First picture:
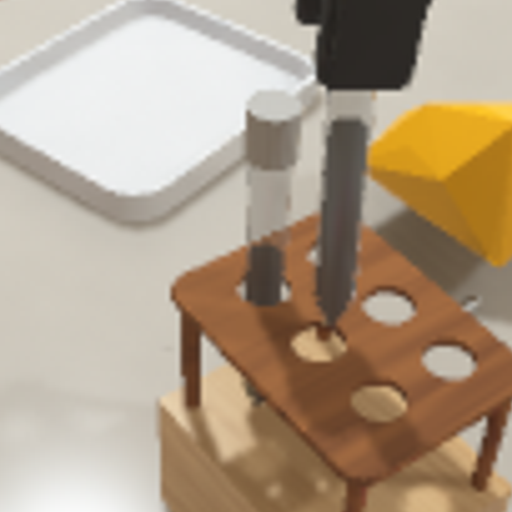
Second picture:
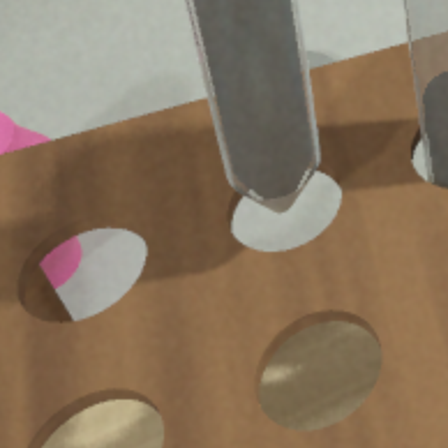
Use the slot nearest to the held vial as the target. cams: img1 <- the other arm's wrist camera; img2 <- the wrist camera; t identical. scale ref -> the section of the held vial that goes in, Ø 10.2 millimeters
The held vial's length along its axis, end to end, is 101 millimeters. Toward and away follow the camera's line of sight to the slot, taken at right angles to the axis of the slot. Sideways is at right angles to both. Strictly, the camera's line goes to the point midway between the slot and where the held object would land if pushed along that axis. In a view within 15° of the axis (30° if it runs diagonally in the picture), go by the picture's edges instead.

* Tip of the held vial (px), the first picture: (331, 324)
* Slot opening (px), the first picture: (319, 341)
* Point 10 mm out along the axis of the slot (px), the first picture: (322, 312)
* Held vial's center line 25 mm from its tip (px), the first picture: (338, 242)
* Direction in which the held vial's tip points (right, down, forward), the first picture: [-0.02, 0.79, 0.62]
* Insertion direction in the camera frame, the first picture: [-0.03, 0.75, 0.67]
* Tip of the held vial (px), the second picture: (281, 203)
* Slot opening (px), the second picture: (285, 202)
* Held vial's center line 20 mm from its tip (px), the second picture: (262, 103)
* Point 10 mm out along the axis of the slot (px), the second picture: (271, 155)
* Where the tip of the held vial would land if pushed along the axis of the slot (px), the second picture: (287, 223)
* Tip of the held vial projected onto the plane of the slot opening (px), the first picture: (329, 336)
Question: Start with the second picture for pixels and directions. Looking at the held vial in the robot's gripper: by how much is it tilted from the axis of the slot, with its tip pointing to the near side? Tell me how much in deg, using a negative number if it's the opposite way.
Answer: -2
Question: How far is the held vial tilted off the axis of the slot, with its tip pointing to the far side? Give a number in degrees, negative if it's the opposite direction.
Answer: 2
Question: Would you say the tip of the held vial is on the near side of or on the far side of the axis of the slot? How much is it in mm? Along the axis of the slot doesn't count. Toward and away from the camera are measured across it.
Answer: 3.0 mm to the near side
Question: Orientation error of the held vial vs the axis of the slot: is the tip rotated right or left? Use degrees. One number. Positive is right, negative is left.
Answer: -3
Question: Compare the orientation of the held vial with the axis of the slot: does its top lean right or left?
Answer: Right
